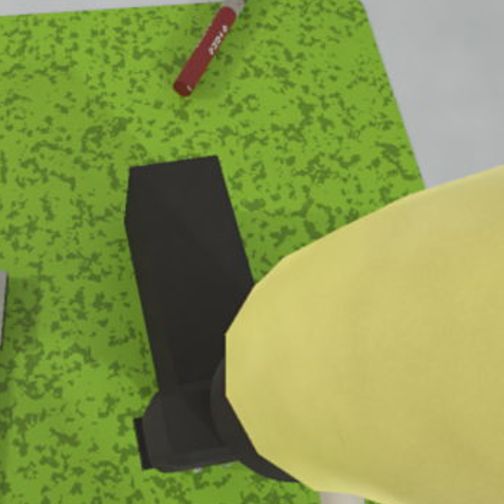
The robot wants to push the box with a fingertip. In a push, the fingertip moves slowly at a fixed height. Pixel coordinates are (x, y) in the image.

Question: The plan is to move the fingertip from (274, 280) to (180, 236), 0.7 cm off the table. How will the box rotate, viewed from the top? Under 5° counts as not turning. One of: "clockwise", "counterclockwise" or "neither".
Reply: counterclockwise
